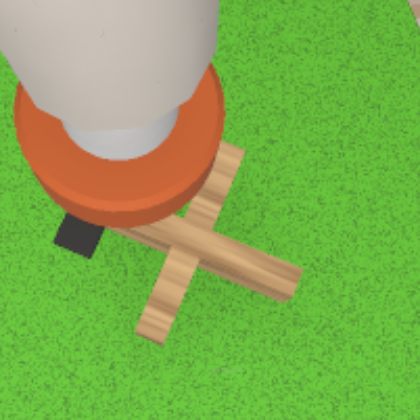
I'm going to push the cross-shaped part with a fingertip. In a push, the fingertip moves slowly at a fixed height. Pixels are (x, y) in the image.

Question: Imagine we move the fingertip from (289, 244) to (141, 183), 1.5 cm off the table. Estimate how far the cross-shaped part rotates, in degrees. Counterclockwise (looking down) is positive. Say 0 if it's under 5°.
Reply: 41
